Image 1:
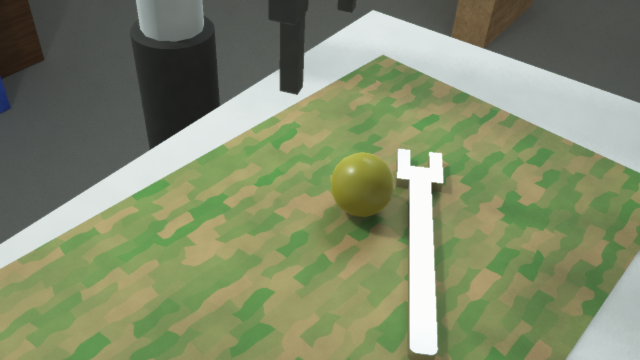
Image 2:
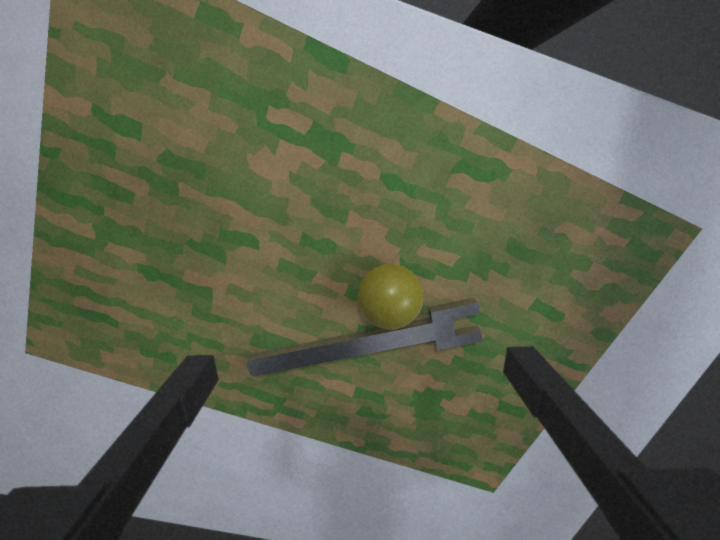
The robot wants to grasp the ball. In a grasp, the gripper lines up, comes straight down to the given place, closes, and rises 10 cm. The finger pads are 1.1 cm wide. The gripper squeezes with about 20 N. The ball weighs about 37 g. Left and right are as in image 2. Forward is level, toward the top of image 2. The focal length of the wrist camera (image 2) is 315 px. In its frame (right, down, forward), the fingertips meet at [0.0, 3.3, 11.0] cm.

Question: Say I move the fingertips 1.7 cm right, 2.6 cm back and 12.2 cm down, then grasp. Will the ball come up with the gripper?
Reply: Yes.

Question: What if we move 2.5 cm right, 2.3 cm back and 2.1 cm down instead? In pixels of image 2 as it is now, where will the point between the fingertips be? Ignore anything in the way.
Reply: [416, 376]

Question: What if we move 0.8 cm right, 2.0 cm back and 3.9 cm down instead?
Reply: [376, 349]
